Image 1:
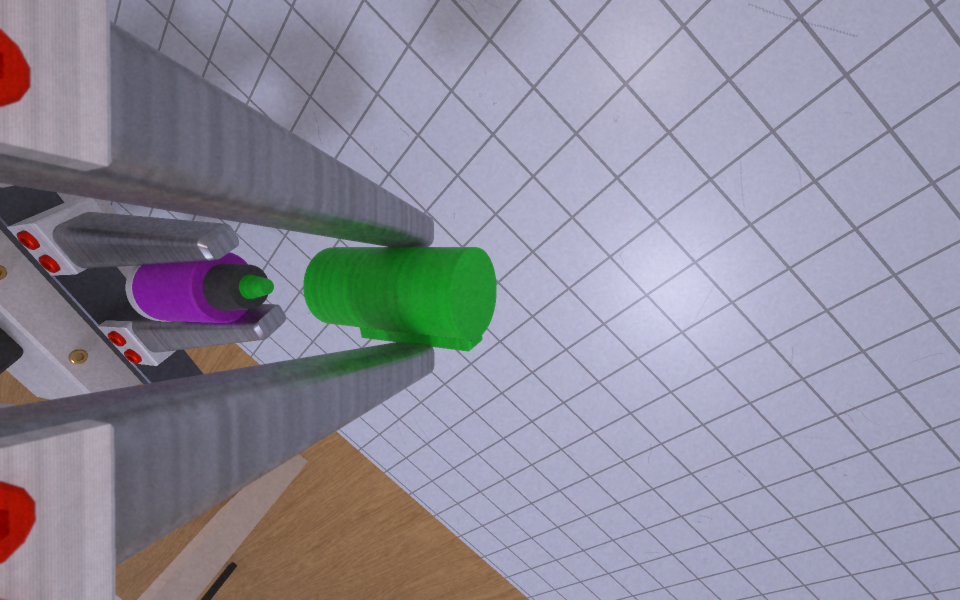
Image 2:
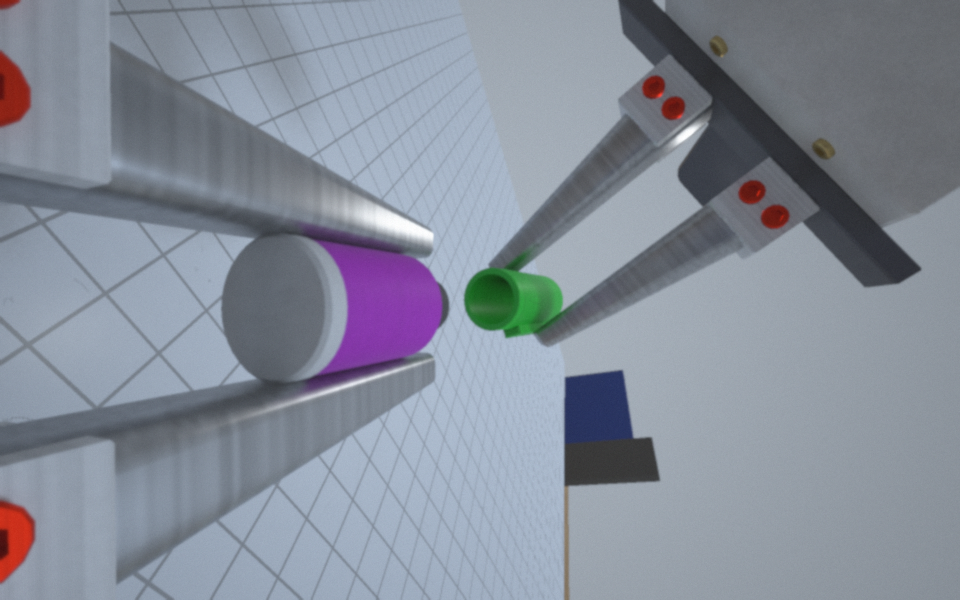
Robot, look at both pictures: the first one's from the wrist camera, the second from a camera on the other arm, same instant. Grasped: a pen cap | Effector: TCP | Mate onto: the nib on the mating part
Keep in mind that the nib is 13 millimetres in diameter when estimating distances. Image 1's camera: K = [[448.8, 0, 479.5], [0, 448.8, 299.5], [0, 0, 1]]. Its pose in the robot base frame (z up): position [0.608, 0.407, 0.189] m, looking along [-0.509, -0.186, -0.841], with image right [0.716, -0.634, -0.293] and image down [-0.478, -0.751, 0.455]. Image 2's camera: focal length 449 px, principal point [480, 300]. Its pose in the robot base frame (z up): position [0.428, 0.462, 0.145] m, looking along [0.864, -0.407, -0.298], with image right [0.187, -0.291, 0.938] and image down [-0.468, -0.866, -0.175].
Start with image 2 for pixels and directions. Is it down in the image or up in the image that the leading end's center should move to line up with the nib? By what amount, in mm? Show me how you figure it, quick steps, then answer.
Leading end at [490, 299], nib at [440, 305]
Gap along the axis ≈ 24.9 mm
Pushed straight on, it lands at [447, 299]
Its miss has a component of 5.9 px up in the image
Scale that way ≈ 4.48 px/mm
Offset = 5.9 / 4.48 = 1.3 mm
Final answer: Down, 1.3 mm
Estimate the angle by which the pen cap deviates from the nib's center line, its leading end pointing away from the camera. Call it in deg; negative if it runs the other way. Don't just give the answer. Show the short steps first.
Leading end at [490, 299]
30 mm back along its center line: [531, 300]
If it were straight, that would be at [525, 299]
The difference has a component of 6.2 px closer to the camera
At about 2.87 px/mm, that's 6.2 / 2.87 = 2.2 mm
Its rear end leans asin(2.2 / 30) = 4° that way, so its leading end points farther from the camera
Final answer: 4
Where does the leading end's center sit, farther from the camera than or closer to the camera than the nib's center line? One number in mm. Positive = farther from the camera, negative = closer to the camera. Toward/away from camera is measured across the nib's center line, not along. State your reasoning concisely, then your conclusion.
Image 2: leading end at [490, 299], nib at [440, 305]
Image 1: leading end at [334, 285], nib at [267, 286]
Let g be the gap along the axis, d the offset away from image 2's camera, and s the offset downward in image 2
s ≈ -1.3 mm
In image 2 it looks 13.8 mm out along the axis: 0.48 g - 0.87 d - 0.01 s = 13.8
In image 1 it looks 13.7 mm out along the axis: 0.62 g + 0.64 d + 0.45 s = 13.7
Solving: g = 25.1 mm, d = -2.0 mm
Final answer: -2.0
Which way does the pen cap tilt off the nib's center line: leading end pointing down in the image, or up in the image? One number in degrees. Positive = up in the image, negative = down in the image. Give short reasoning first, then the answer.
Leading end at [490, 299]
30 mm back along its center line: [531, 300]
If it were straight, that would be at [525, 299]
The difference has a component of 0.9 px down in the image
At about 3.0 px/mm, that's 0.9 / 3.0 = 0.3 mm
Its rear end leans asin(0.3 / 30) = 1° that way, so its leading end points up in the image
Final answer: 1
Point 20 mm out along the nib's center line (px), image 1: [325, 285]
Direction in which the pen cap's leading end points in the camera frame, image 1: [-0.87, -0.06, 0.49]
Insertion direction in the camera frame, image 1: [-0.90, 0.00, 0.44]
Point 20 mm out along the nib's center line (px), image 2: [476, 304]
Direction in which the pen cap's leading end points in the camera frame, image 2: [-0.47, -0.01, -0.88]
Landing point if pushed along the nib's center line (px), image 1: [259, 286]
